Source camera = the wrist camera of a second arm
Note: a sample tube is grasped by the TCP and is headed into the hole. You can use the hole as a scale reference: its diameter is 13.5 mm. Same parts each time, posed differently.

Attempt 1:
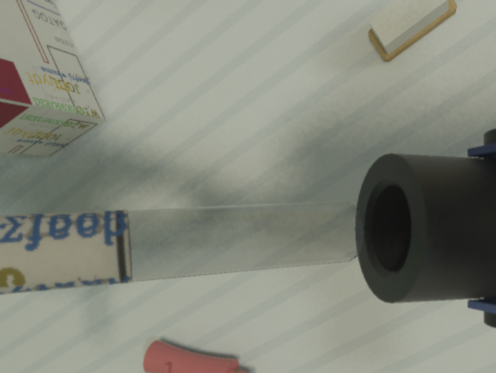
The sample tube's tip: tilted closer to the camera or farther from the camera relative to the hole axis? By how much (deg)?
farther, 2 deg
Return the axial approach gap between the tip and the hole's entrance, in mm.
3.8 mm

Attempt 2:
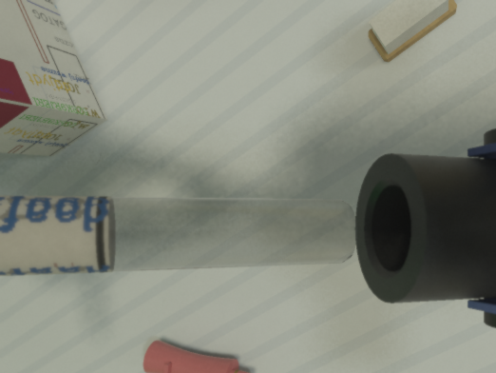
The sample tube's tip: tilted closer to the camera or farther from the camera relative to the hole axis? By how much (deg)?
0 deg
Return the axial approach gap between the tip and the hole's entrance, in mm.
5.8 mm

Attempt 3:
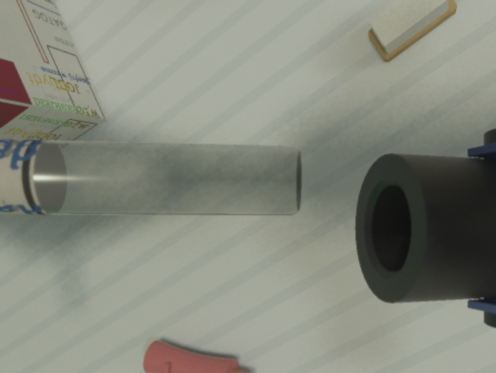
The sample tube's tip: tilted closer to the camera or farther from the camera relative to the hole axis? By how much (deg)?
closer, 12 deg
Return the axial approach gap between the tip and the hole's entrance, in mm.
14.4 mm

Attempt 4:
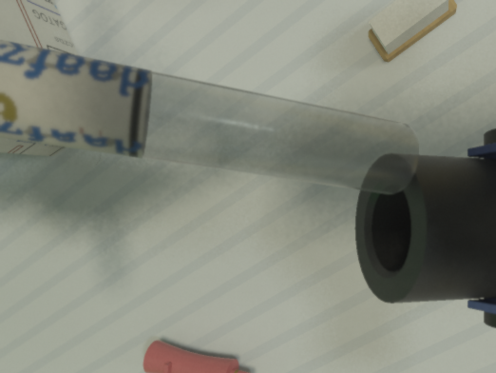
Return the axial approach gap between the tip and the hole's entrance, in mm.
1.4 mm

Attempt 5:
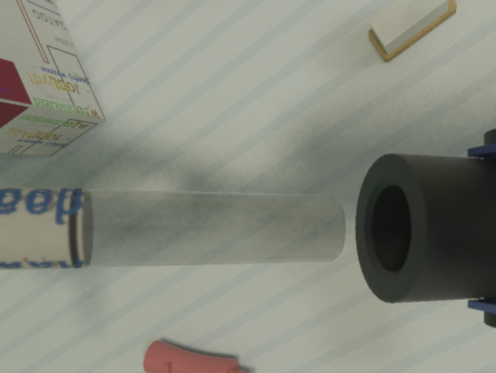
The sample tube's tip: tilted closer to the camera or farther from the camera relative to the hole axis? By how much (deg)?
0 deg
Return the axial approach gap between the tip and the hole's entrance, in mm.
8.5 mm

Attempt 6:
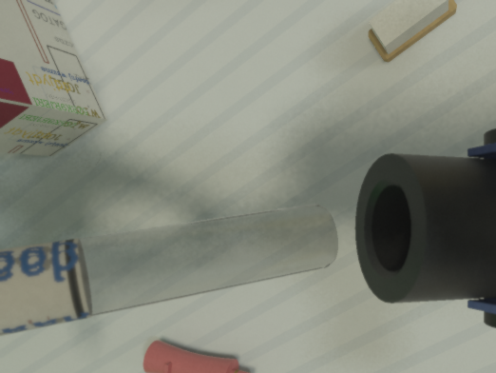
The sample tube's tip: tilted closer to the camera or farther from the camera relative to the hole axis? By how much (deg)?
farther, 4 deg
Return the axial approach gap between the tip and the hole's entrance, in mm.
9.2 mm

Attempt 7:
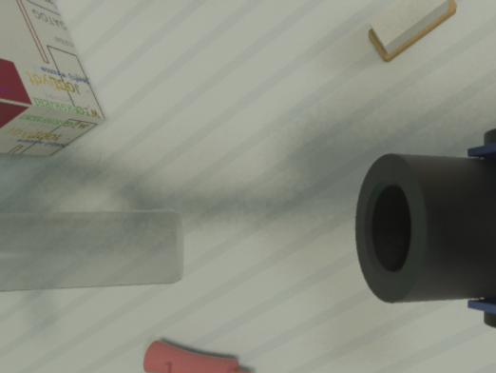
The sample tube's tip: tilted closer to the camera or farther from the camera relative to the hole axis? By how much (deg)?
closer, 8 deg
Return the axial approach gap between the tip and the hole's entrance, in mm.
30.6 mm

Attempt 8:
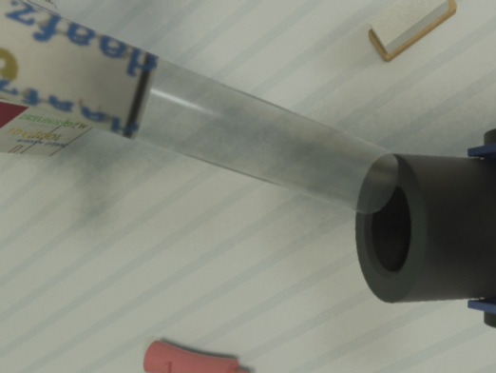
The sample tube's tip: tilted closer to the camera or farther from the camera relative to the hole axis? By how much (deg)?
farther, 7 deg
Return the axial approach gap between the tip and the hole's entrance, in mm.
2.6 mm
